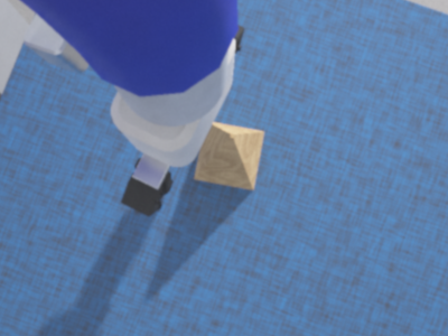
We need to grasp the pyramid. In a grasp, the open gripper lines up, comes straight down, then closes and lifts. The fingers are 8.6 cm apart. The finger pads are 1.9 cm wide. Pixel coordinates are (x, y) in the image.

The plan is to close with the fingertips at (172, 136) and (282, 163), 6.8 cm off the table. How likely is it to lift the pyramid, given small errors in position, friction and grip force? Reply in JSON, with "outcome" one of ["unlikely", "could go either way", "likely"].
{"outcome": "likely"}
